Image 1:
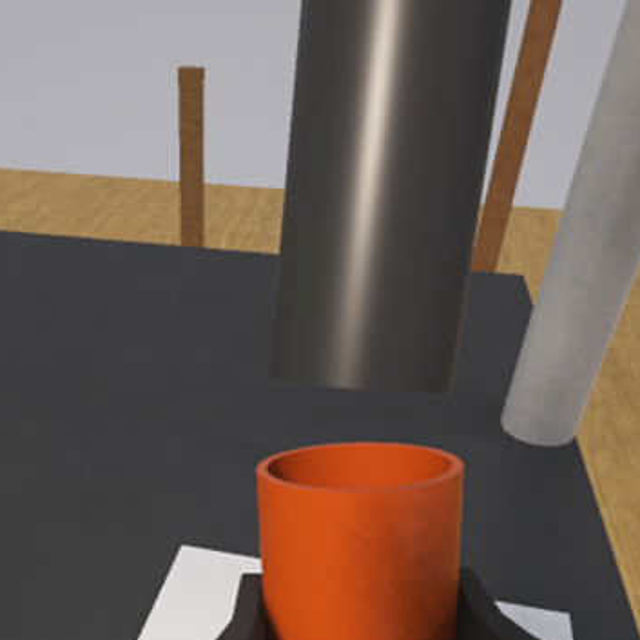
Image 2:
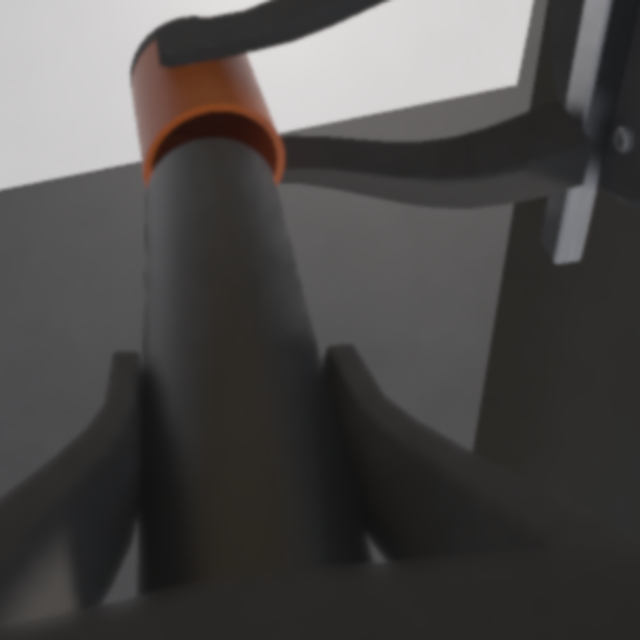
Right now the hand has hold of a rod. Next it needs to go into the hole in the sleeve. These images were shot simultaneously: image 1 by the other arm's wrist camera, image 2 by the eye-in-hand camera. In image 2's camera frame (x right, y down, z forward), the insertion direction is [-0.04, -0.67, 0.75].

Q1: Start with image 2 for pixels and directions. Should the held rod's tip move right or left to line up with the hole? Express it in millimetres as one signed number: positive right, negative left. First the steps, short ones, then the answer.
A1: Leading end at [210, 199], hole at [213, 168]
Gap along the axis ≈ 10.1 mm
Pushed straight in, it lands at [203, 169]
Its miss has a component of 10.5 px left
Scale that way ≈ 5.47 px/mm
Offset = 10.5 / 5.47 = 1.9 mm
=> 1.9

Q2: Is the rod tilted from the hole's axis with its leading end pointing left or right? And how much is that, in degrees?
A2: 3° right

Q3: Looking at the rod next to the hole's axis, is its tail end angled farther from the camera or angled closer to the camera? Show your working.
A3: If it were straight, the rod would be seen about 35° from end-on
It's seen about 27° from end-on
Its tail end leans 35 - 27 = 8° closer to the camera, so its leading end points farther from the camera
=> closer

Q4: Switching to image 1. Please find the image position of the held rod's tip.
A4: [358, 383]

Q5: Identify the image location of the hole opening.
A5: [357, 464]

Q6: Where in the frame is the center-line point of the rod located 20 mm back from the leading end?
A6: [378, 214]

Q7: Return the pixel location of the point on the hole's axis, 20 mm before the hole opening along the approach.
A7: [357, 302]

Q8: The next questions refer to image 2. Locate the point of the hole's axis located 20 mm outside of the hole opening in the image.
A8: [230, 231]

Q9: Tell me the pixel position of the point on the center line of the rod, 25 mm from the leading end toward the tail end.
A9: [219, 273]

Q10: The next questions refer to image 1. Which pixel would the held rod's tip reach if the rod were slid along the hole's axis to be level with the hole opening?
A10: [358, 460]

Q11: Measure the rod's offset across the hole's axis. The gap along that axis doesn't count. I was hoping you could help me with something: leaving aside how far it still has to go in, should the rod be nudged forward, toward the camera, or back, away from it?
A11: forward

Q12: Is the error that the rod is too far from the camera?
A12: Yes
